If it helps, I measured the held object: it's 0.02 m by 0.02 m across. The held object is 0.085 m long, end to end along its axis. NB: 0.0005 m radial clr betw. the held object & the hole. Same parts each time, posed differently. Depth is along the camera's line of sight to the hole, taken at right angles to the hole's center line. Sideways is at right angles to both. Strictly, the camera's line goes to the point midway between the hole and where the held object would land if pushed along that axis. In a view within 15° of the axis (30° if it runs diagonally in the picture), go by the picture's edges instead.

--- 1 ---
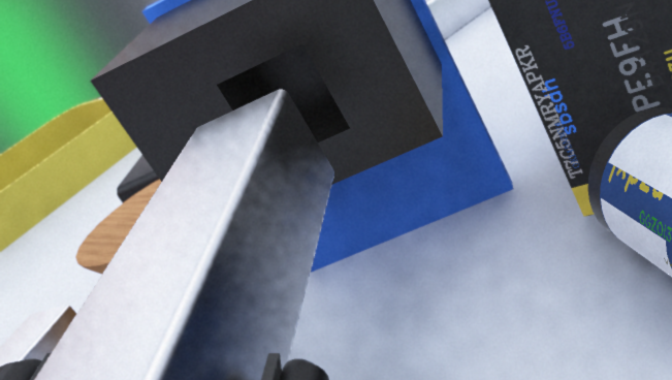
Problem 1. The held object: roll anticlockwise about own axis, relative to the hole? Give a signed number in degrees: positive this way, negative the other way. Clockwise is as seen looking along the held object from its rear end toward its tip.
0

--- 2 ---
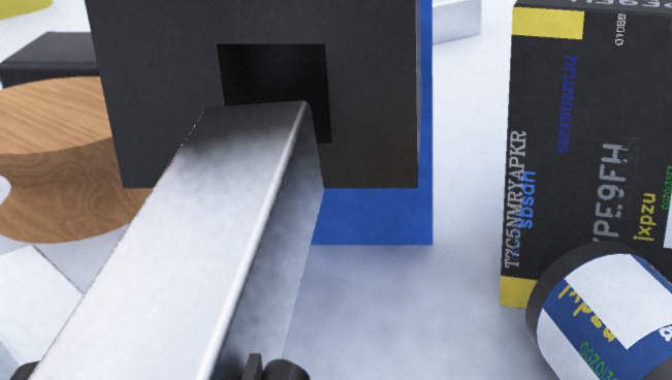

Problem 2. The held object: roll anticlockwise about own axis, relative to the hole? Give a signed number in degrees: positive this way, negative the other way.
+4

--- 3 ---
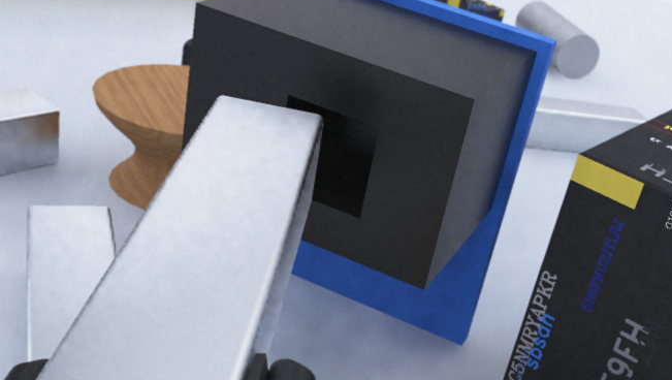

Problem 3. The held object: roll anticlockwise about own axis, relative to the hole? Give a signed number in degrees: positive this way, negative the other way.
+1

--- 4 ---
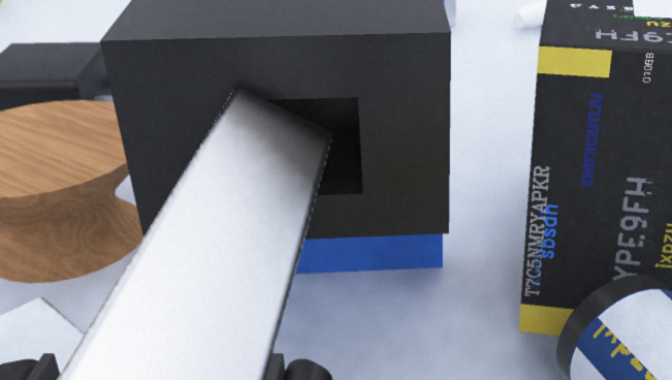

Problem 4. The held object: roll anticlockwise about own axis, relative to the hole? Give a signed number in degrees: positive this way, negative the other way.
-28

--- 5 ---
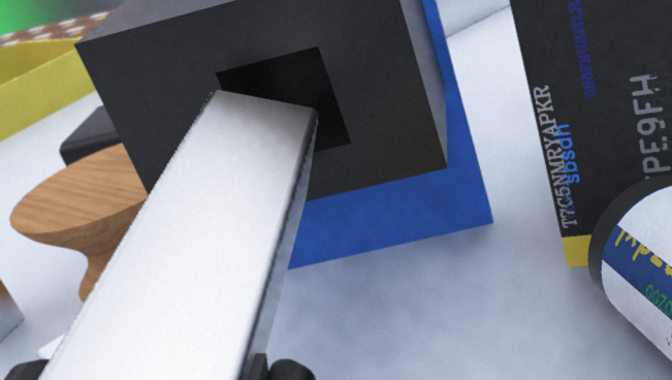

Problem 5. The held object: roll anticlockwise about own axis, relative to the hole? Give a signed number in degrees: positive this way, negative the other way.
-27

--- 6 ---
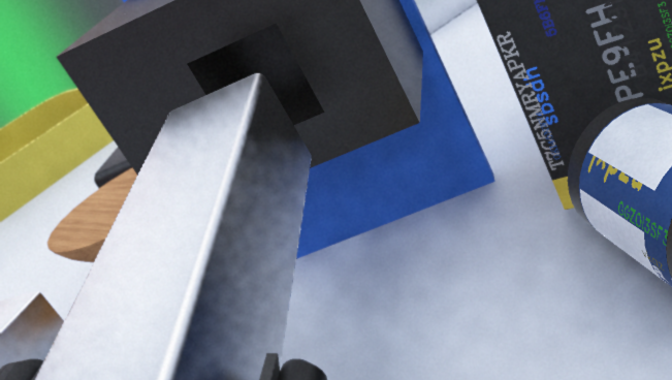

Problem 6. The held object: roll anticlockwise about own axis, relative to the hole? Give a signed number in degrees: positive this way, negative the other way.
-1

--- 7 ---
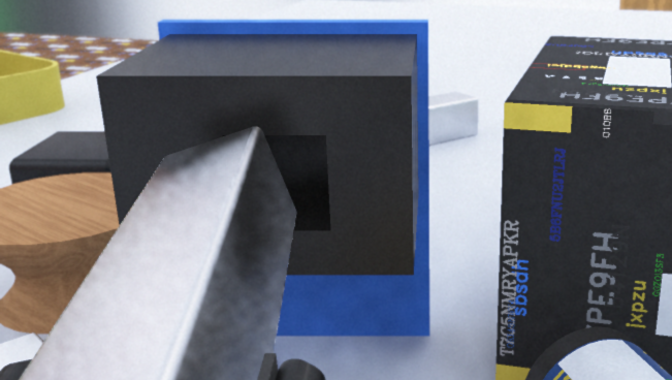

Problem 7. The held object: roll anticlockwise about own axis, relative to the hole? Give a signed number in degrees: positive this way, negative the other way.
+18

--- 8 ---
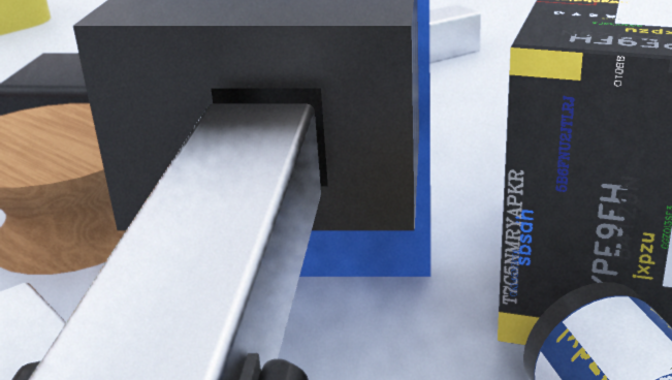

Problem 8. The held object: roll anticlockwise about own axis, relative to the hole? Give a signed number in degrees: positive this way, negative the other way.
0
